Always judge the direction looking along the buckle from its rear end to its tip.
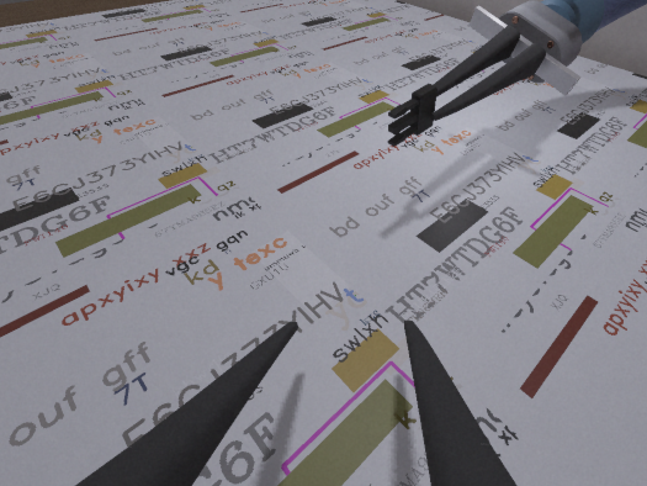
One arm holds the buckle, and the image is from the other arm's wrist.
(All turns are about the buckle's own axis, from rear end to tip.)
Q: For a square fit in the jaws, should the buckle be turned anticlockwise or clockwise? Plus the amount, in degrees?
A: 15° anticlockwise
